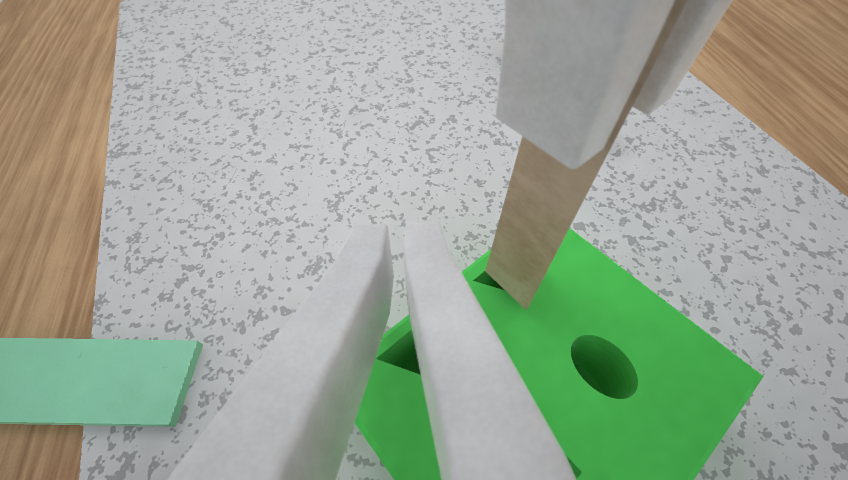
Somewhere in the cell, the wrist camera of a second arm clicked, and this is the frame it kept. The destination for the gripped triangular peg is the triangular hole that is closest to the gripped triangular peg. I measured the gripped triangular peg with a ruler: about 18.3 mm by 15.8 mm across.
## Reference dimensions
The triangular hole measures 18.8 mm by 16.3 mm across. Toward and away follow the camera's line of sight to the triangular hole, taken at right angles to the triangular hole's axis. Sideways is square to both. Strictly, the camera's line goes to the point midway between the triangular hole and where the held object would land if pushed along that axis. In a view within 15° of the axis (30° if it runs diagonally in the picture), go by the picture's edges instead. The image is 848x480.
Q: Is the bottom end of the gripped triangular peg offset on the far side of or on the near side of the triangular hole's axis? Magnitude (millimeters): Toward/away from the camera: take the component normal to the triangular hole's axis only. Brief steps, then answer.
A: Tip at (516, 281), triangular hole at (503, 275)
Gap along the axis ≈ 2.8 mm
Pushed straight in, it lands at (514, 284)
Its miss has a component of 5.6 px to the near side
Scale that way ≈ 2.62 px/mm
Offset = 5.6 / 2.62 = 2.1 mm
=> Near side, 2.1 mm
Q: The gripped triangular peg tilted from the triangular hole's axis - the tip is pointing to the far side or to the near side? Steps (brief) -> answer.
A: If it were straight, the gripped triangular peg would be seen about 30° from end-on
It's seen about 32° from end-on
Its rear end leans 32 - 30 = 2° to the far side, so its tip points to the near side
=> Near side
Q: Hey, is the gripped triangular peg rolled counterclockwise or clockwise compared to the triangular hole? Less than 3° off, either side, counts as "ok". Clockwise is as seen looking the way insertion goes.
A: Clockwise
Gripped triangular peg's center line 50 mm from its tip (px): (561, 171)
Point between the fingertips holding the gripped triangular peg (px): (586, 105)
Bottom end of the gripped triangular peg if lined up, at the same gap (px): (505, 271)
